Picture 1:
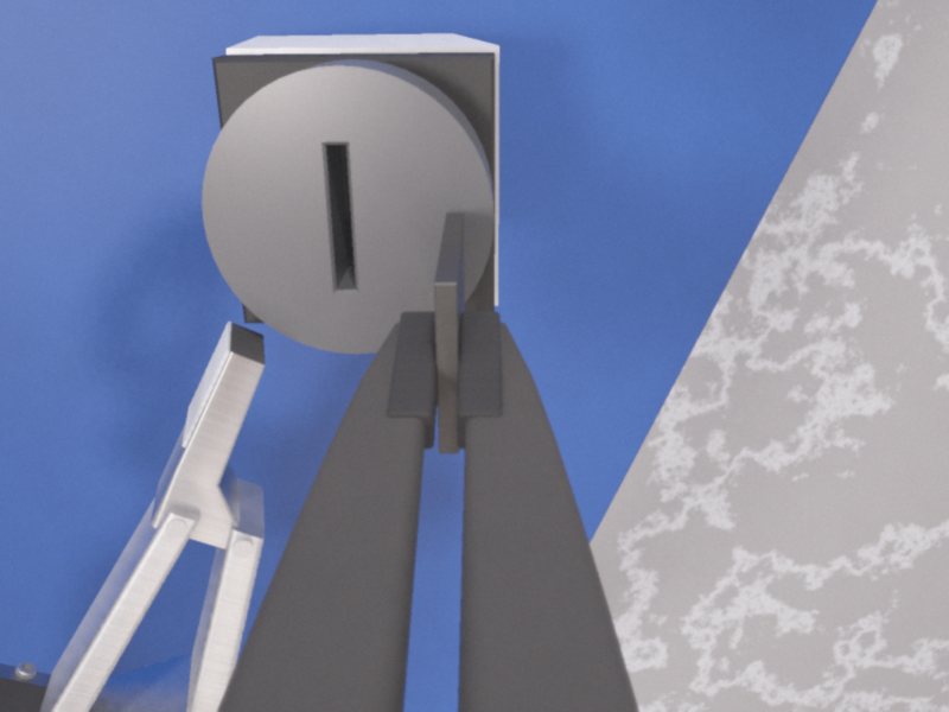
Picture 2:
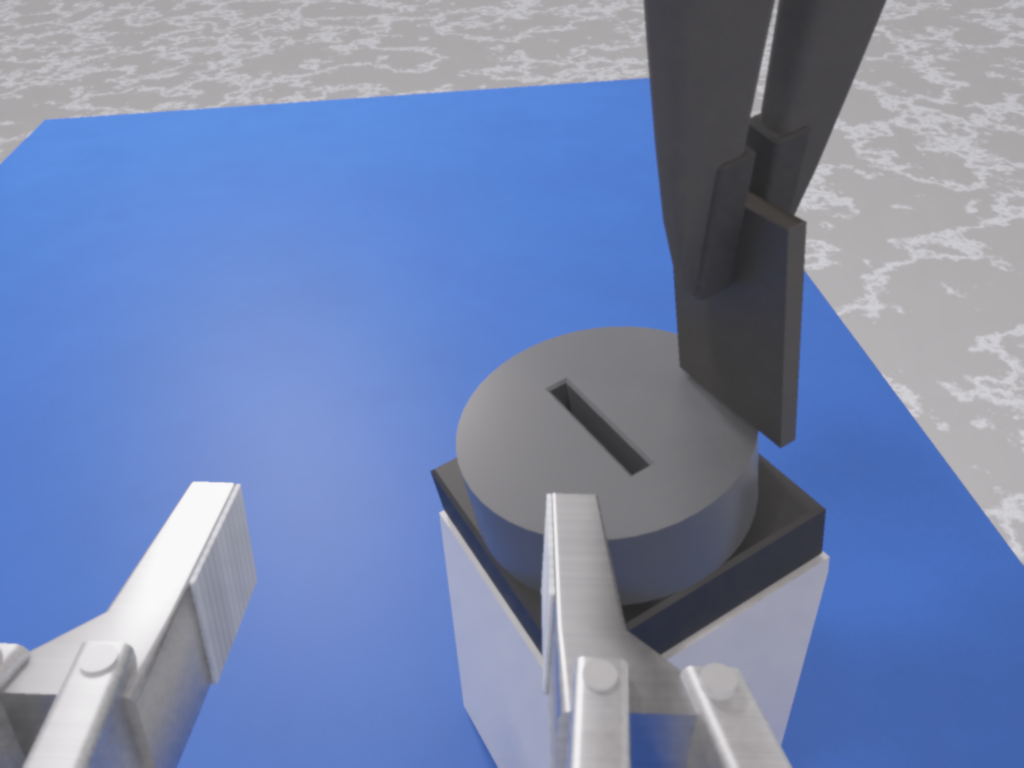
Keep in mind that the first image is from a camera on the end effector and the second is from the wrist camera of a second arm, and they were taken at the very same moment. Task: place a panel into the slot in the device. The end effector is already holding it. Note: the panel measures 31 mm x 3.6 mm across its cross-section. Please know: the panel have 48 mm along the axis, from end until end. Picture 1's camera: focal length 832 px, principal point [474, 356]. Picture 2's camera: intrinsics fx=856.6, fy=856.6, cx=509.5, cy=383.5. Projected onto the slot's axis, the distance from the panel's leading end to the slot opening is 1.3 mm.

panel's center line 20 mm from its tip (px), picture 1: [453, 314]
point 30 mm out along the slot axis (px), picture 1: [314, 260]
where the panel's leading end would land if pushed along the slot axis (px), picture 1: [456, 280]
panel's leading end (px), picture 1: [456, 282]
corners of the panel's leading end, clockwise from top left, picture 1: [446, 212], [463, 212], [465, 347], [449, 348]
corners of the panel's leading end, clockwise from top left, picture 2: [679, 367], [693, 360], [795, 440], [780, 449]
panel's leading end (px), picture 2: [734, 401]
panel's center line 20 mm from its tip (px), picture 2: [732, 324]
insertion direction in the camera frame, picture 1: [0.01, -0.39, 0.92]

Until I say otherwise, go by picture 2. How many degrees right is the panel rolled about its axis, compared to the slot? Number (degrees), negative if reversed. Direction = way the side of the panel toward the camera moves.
0.0
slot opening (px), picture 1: [340, 220]
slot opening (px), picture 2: [596, 423]
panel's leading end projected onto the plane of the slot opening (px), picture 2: [734, 406]
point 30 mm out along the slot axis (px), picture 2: [577, 307]
